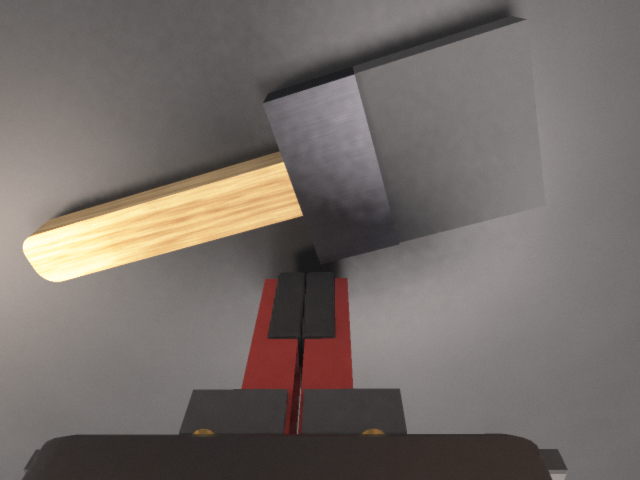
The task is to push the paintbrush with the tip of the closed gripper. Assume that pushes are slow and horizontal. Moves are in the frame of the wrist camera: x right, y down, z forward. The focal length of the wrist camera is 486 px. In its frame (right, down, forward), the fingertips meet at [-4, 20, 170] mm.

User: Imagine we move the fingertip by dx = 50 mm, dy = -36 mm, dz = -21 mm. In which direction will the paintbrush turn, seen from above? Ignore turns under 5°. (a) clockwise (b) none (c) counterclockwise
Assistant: c

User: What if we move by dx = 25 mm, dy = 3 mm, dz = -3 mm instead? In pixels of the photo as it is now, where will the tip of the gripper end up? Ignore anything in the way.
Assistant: [380, 305]

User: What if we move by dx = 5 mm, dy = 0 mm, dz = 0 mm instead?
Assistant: [321, 296]
